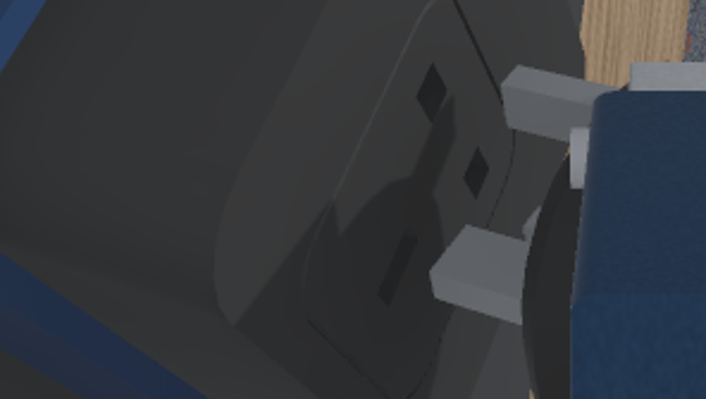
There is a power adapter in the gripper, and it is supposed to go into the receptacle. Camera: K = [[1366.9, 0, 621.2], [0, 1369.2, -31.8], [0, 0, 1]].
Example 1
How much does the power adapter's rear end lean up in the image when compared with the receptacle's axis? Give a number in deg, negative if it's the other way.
0

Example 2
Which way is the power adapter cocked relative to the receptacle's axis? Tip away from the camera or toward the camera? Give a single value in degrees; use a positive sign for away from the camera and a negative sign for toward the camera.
7

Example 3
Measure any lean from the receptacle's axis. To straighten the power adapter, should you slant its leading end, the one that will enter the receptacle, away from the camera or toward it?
toward

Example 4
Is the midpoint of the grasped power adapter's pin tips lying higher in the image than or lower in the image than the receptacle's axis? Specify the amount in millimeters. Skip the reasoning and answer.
Higher, 0.7 mm

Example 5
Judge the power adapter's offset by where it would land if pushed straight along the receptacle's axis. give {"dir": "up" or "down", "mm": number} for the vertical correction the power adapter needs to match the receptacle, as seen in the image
{"dir": "down", "mm": 0.7}

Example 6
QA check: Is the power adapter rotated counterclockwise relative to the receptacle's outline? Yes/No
No
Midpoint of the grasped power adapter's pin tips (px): (481, 217)
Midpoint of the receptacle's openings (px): (424, 206)
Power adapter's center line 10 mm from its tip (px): (556, 238)
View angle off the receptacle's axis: 68°
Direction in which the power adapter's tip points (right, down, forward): [-0.90, -0.17, 0.41]
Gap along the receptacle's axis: 6.5 mm
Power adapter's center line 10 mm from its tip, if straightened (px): (559, 239)
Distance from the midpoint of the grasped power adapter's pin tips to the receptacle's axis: 1.9 mm
